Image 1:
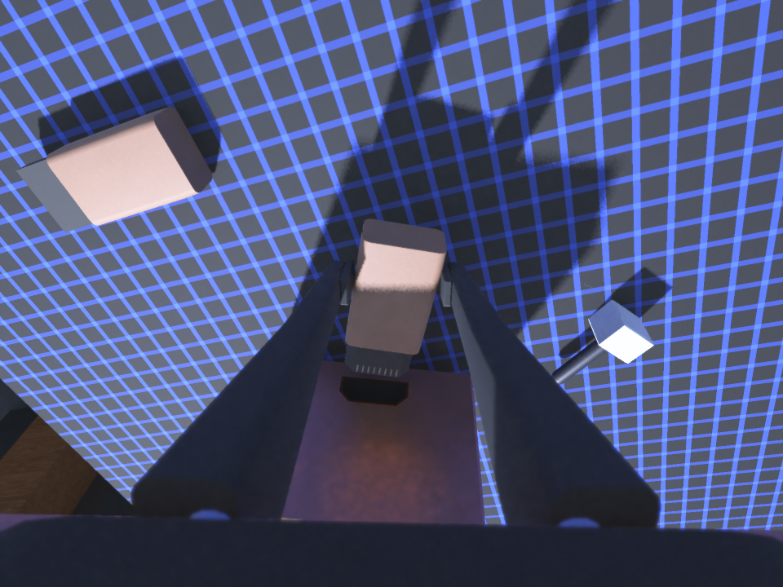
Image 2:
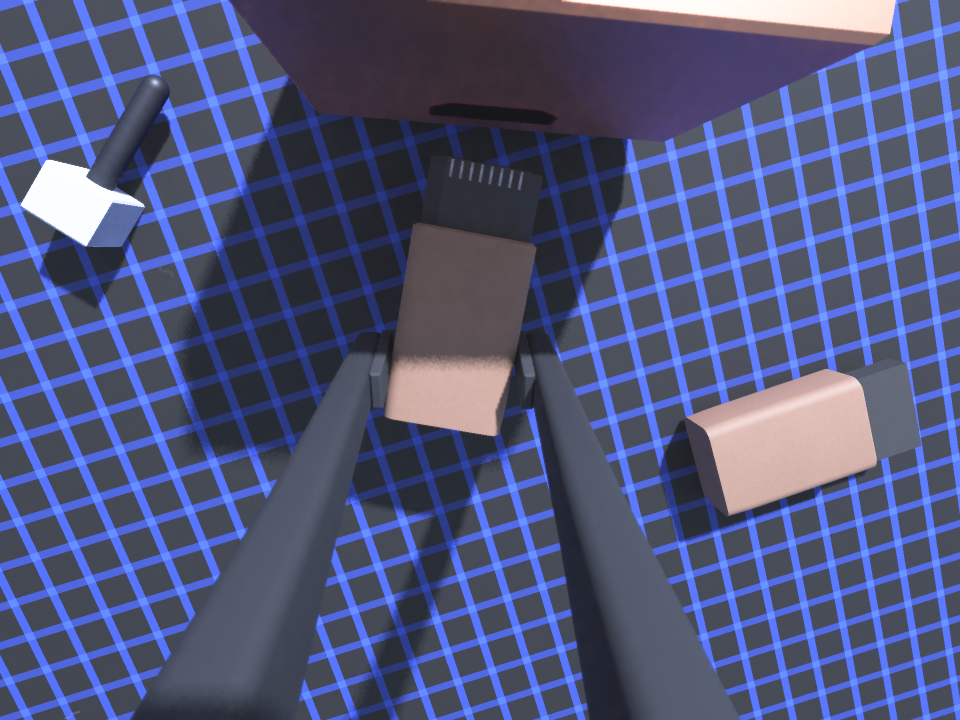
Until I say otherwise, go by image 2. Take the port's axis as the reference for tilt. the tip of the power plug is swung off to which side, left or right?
right

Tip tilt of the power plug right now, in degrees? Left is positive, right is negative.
-6.6°

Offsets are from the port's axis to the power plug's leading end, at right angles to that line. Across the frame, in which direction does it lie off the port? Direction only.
left

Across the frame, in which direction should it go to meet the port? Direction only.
right

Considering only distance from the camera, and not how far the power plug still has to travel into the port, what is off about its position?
It is too far from the camera

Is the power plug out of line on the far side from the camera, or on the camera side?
On the far side from the camera, 3.9 mm.

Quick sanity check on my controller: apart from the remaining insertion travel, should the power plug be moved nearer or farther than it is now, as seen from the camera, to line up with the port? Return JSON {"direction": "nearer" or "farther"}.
{"direction": "nearer"}
